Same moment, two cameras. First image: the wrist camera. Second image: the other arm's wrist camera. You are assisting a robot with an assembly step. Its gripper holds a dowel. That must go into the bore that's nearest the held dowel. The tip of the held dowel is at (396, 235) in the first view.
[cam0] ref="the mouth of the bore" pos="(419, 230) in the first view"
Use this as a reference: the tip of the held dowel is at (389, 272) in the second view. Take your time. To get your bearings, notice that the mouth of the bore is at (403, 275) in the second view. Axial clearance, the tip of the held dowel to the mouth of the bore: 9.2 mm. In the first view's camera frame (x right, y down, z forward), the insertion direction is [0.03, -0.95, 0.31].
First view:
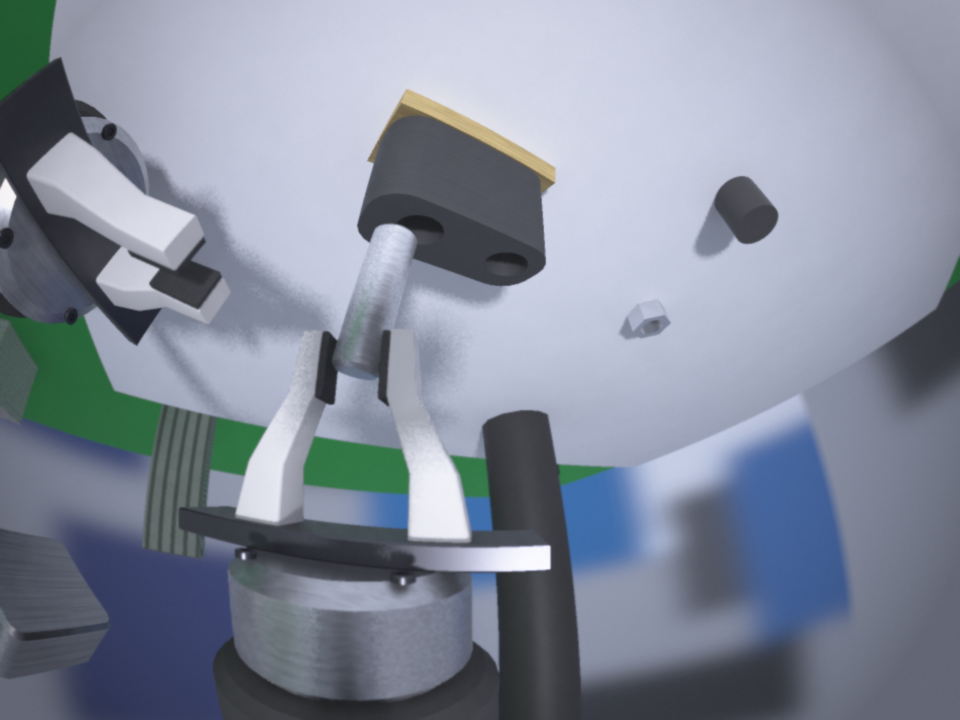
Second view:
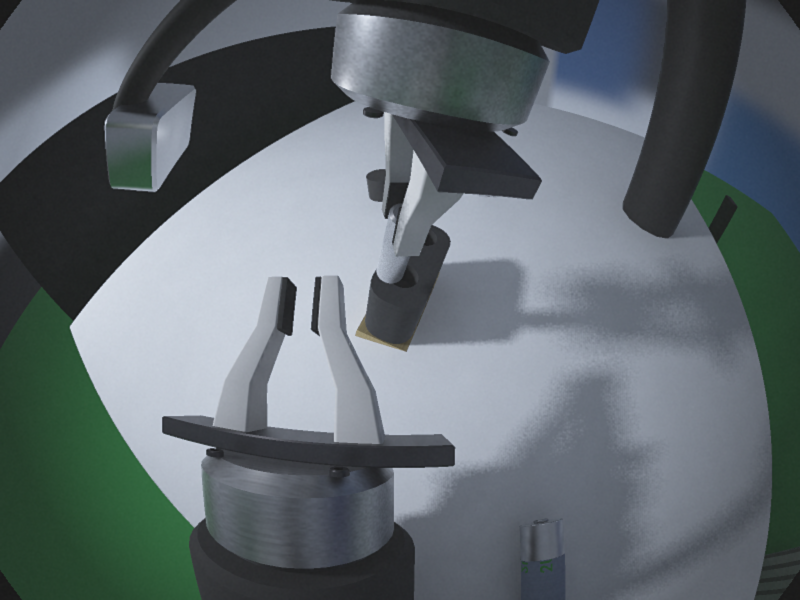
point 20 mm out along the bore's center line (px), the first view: (412, 282)
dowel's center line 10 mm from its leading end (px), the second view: (392, 261)
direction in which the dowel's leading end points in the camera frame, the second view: [-0.18, 0.45, 0.88]
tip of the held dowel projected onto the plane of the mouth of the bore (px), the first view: (400, 212)
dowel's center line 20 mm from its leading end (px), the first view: (378, 292)

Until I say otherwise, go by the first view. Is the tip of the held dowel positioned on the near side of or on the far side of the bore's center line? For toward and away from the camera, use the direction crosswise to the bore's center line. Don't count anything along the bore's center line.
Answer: near side

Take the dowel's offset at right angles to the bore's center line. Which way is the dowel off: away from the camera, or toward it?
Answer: toward
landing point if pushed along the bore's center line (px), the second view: (387, 283)
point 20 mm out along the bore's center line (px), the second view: (410, 250)

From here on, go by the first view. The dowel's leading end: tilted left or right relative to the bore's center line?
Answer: right

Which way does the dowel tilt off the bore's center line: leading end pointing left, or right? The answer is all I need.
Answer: right

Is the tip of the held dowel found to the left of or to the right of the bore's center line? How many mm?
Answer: left, 7.0 mm

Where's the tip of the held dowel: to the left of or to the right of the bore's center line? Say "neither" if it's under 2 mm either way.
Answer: left

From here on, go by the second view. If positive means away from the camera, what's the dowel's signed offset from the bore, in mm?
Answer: -8.1 mm

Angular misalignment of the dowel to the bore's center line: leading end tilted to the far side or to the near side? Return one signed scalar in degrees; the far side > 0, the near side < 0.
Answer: 7
